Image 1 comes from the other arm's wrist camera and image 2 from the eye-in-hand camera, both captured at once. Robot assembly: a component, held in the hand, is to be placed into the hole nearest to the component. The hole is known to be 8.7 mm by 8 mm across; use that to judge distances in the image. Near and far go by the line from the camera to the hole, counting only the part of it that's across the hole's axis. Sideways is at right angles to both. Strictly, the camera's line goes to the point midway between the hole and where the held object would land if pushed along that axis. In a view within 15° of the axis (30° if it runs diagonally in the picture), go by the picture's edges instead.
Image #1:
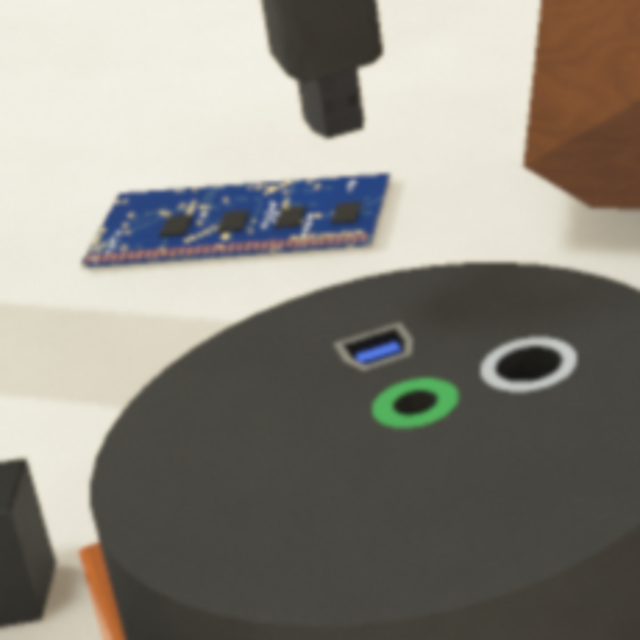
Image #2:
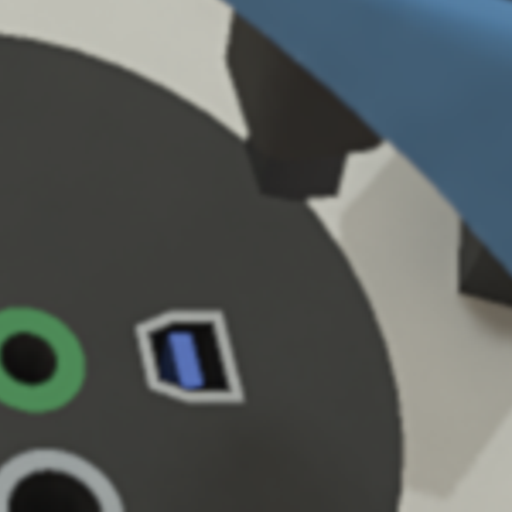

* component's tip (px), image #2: [288, 167]
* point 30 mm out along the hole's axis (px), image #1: [347, 180]
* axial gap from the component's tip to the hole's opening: 38.2 mm
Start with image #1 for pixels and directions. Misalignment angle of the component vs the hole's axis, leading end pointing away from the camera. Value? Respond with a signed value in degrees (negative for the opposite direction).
6
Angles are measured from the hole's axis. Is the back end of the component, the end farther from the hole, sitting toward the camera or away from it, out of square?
Toward the camera
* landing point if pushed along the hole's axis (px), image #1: [375, 339]
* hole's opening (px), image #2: [187, 356]
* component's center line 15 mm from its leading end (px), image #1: [324, 37]
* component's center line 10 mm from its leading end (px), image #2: [301, 108]
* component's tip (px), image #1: [337, 124]
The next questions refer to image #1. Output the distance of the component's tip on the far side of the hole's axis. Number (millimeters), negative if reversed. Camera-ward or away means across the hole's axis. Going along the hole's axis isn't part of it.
2.6
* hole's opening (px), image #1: [377, 347]
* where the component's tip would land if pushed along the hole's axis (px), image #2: [210, 361]
